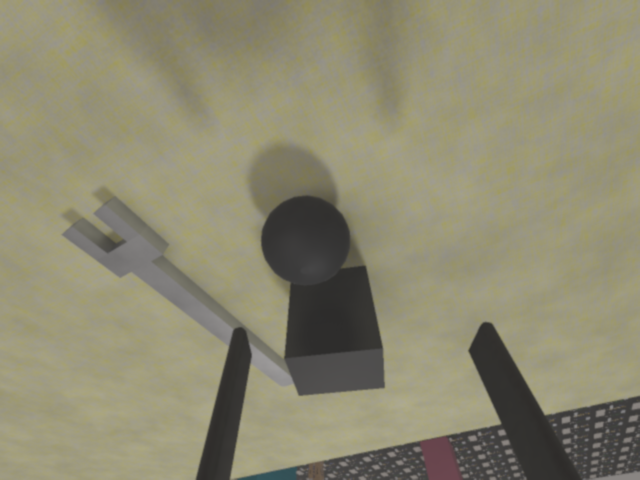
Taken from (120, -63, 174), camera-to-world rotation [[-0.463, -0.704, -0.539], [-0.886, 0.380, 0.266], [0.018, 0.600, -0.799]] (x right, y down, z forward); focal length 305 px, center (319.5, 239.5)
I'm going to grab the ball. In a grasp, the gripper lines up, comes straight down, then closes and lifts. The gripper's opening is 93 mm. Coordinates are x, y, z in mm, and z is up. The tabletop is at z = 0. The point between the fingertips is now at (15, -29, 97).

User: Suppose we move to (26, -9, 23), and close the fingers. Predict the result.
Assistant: It's held firmly, and lifts cleanly.

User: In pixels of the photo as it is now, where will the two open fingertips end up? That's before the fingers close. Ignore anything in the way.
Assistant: (232, 233) and (385, 230)

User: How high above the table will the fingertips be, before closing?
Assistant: 23 mm
